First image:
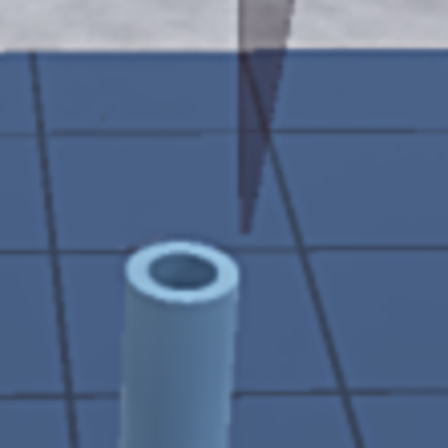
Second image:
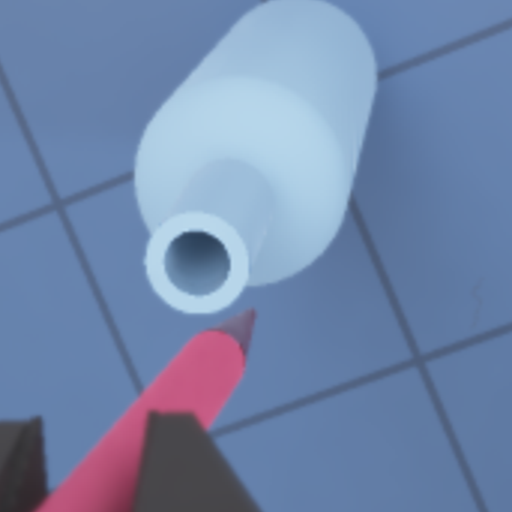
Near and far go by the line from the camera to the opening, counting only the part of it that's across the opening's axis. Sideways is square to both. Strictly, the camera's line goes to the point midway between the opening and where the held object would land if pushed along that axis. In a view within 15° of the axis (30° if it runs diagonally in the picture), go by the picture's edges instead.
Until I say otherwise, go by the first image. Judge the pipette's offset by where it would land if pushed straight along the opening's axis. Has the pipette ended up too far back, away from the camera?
No
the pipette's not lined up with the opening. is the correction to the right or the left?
to the left
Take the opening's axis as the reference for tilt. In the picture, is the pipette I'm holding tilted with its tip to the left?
Yes
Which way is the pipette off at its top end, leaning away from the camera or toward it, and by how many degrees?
Away from the camera, 8°
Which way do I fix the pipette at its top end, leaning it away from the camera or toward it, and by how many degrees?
Toward the camera, 8°
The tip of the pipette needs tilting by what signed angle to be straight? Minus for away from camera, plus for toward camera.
-8°
